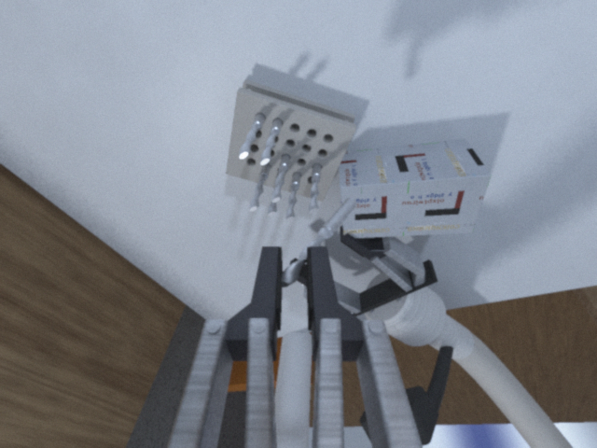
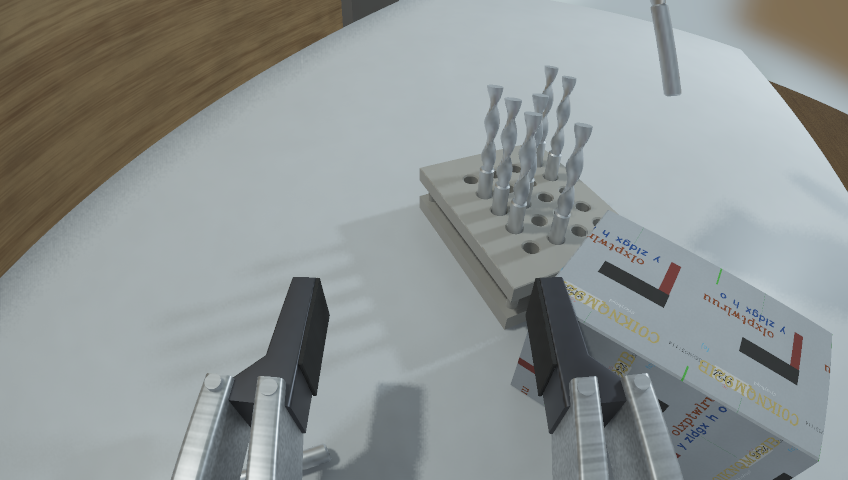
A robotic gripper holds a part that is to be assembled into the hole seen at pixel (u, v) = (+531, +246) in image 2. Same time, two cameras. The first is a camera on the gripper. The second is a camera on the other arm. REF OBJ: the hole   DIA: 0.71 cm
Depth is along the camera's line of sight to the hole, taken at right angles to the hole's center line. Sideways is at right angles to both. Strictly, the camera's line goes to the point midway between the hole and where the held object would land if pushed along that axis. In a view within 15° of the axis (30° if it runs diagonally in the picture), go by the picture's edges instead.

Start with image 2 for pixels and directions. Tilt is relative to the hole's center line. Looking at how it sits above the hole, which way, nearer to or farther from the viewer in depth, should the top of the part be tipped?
Toward the viewer
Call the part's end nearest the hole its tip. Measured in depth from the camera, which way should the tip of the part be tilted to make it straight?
Away from the camera
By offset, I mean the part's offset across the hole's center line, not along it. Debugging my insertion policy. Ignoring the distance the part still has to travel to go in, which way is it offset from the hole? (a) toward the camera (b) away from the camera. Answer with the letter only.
b
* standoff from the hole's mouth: 71.3 mm
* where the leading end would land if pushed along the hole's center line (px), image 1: (347, 143)
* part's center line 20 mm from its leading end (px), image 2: (665, 40)
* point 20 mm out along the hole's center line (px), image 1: (310, 194)
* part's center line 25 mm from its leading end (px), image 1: (333, 224)
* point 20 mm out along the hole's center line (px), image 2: (539, 209)
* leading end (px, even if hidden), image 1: (351, 202)
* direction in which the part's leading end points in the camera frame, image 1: [0.53, -0.51, 0.68]
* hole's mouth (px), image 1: (311, 180)
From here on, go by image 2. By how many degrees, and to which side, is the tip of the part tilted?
21.2° to the right
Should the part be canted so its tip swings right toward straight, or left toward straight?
Left
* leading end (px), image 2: (672, 95)
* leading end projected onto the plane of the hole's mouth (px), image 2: (622, 242)
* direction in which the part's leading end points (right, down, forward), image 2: [0.20, 0.92, 0.32]
